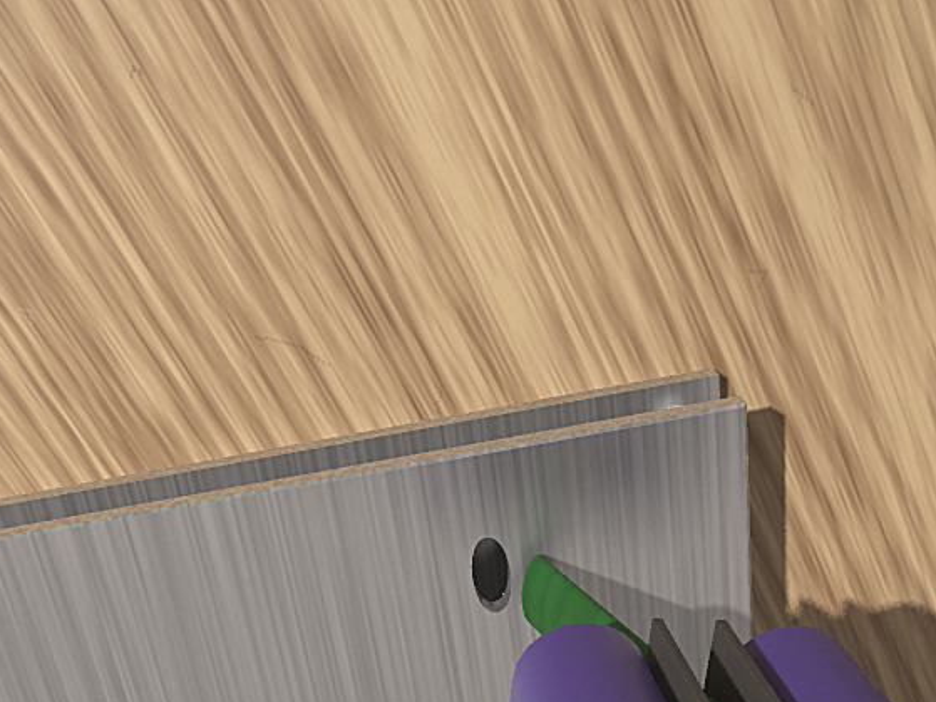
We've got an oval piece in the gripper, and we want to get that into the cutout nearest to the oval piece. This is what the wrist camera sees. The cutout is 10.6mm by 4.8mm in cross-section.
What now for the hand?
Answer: Swing the oval piece's back end 15° left, pivoting on its leading end. Roll it 12° counterclockwise, as seen from its back end. Shift the oval piece 0.47 cm left and 0.28 cm towards the camera. Then push it straight in.
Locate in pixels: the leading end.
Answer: (535, 589)
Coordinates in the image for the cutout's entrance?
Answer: (491, 575)
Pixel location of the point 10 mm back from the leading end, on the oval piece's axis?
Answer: (568, 620)
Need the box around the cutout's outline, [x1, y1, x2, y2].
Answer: [471, 537, 511, 612]
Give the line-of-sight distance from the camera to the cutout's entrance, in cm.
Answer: 15.3 cm
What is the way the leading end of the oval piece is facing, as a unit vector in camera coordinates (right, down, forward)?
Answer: [-0.25, -0.40, 0.88]
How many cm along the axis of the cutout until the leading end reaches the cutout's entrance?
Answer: 0.17 cm
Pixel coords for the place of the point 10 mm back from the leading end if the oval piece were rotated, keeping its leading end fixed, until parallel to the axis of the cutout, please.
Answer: (547, 626)
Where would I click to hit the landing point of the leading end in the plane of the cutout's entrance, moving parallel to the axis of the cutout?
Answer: (533, 583)
